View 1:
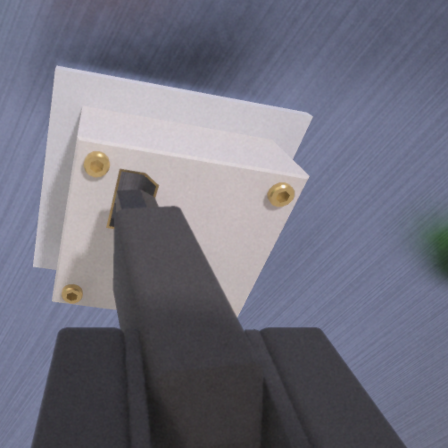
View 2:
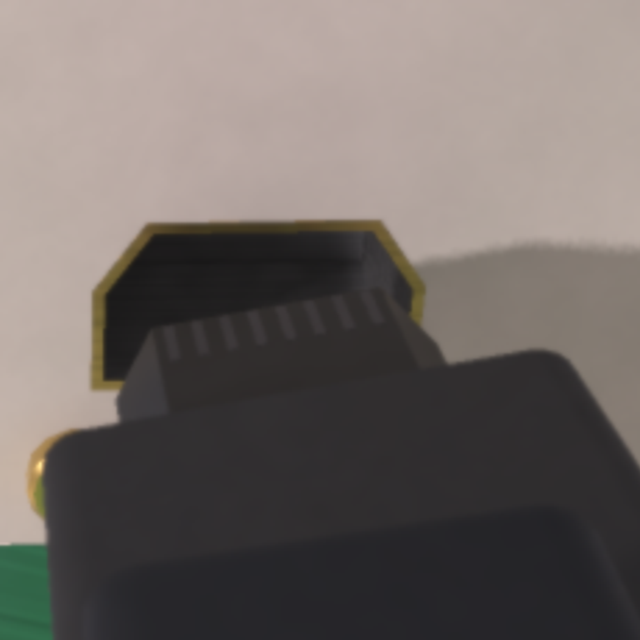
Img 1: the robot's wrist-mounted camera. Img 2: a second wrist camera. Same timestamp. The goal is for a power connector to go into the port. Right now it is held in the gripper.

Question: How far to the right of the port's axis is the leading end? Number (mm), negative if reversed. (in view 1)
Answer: 0
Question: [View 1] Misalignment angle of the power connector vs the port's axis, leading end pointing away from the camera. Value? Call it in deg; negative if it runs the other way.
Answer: -2.3
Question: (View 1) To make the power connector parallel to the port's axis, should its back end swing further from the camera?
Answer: No
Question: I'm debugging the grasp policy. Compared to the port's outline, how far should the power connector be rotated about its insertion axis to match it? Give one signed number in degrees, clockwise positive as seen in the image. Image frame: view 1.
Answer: 10.3°
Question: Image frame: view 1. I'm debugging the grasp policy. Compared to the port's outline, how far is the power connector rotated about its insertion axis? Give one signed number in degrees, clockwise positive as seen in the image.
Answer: -10.3°
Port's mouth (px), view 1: (132, 202)
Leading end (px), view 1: (134, 218)
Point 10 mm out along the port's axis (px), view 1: (135, 225)
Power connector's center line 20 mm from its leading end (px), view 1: (153, 279)
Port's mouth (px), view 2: (257, 306)
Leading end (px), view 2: (276, 384)
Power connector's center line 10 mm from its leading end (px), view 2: (312, 492)
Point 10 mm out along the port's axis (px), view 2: (286, 419)
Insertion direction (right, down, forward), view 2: [-0.01, -0.48, 0.87]
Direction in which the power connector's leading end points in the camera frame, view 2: [-0.01, -0.38, 0.93]
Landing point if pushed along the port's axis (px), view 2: (257, 308)
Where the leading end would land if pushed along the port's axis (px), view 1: (132, 202)
